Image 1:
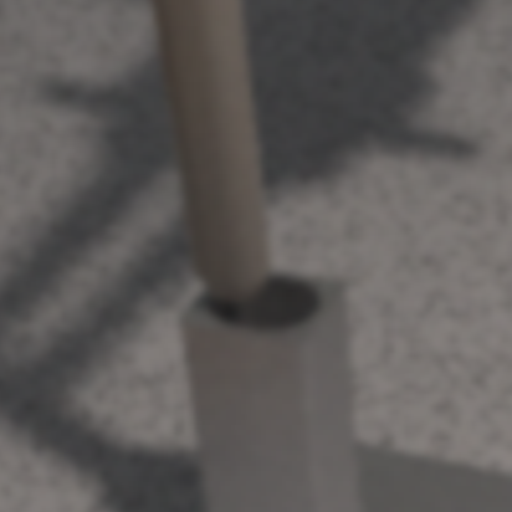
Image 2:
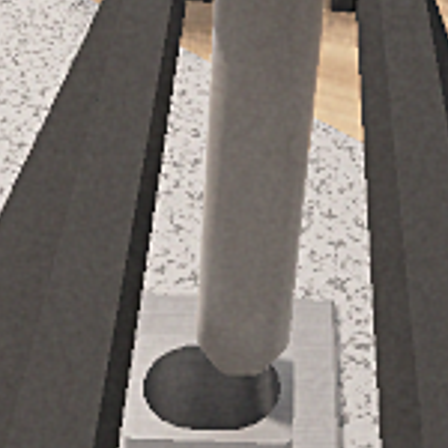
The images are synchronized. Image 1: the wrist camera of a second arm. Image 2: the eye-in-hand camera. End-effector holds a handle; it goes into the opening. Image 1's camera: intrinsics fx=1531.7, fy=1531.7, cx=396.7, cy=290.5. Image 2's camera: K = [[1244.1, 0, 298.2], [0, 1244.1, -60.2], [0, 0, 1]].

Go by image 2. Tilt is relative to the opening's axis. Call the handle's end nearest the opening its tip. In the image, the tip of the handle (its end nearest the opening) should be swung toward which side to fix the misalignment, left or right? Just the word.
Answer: right
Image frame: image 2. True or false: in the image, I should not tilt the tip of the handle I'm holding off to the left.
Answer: True
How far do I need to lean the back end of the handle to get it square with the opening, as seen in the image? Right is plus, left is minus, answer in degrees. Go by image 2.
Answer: -2°
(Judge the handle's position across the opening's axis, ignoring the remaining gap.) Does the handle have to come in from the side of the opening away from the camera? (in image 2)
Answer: Yes
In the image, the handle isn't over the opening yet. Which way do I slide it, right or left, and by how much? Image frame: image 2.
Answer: Left, 3.3 mm
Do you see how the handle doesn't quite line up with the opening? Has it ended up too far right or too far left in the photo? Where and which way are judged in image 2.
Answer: It's ended up too far right.
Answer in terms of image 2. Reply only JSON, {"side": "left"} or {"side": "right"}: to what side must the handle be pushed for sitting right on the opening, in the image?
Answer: {"side": "left"}
